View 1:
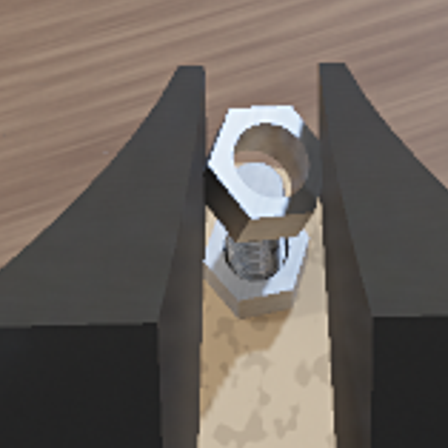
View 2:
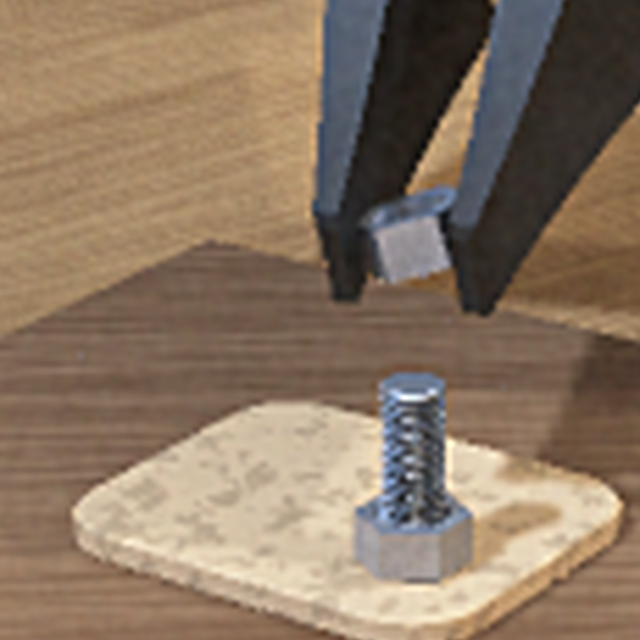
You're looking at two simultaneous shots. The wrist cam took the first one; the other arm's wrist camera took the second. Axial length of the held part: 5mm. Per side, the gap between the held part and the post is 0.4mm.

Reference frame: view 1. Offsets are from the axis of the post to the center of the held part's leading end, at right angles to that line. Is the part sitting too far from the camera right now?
No
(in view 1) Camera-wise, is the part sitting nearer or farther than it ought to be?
nearer
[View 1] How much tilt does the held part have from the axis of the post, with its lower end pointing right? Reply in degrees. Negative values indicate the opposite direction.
-17
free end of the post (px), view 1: x=254, y=189
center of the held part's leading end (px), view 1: x=254, y=186
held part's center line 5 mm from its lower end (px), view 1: x=270, y=160
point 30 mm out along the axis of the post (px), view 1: x=249, y=12
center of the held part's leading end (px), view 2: x=425, y=261
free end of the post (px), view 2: x=413, y=383
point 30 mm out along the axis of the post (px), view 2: x=412, y=58
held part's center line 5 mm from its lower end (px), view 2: x=409, y=209
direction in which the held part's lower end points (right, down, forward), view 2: [0.30, 0.88, 0.36]
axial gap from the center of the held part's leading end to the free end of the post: 10.0 mm
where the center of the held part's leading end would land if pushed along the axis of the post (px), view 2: x=425, y=364
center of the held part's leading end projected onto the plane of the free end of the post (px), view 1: x=256, y=237
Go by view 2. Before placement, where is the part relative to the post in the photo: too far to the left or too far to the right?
It's too far to the right.
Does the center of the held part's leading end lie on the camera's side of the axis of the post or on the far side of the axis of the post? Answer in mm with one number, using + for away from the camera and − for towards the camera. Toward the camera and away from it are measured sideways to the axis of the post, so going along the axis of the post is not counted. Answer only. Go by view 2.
+4.5
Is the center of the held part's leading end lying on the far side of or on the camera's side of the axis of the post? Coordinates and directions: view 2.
far side
